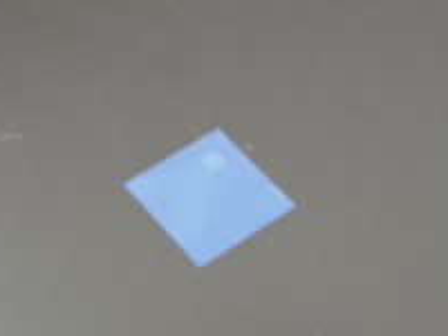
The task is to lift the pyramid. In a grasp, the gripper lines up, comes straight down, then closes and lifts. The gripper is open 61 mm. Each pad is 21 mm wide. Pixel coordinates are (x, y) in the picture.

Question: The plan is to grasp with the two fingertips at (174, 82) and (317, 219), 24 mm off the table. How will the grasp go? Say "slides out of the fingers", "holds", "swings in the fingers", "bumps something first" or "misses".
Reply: misses
